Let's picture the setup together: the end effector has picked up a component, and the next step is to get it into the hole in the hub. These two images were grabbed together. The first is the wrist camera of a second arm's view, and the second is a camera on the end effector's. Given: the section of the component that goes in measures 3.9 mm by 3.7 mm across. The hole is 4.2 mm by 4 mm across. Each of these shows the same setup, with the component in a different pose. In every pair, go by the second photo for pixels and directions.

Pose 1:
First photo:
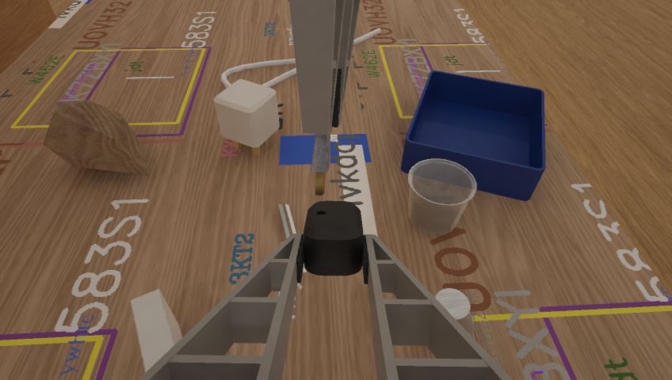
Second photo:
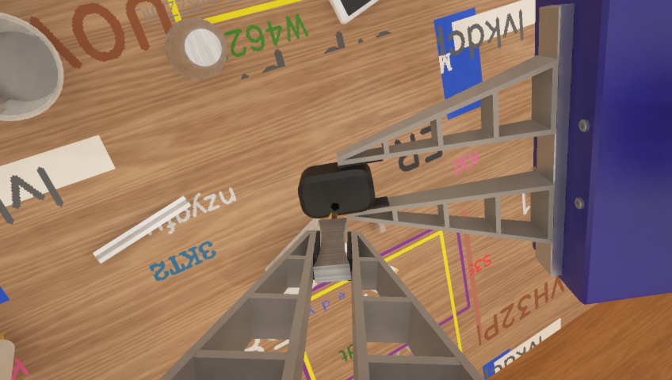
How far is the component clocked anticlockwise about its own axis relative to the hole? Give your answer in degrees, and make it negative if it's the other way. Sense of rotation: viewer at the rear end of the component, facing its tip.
-4

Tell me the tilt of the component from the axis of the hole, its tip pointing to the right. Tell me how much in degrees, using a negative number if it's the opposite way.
0

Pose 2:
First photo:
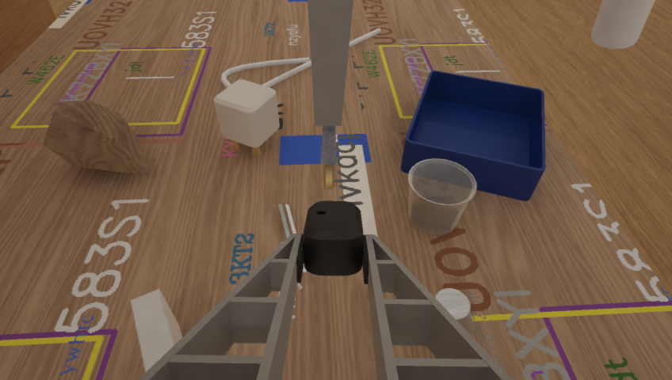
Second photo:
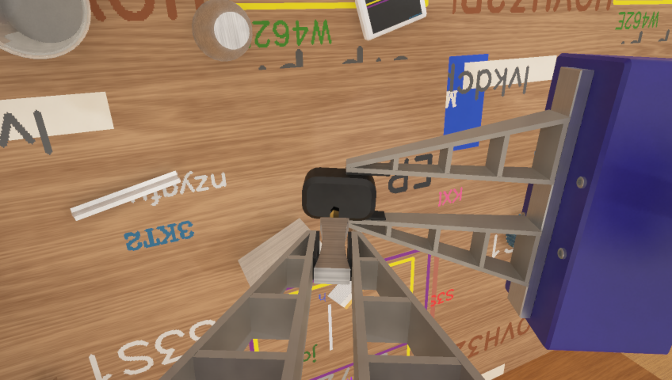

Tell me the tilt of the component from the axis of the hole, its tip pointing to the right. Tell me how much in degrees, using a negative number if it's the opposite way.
0
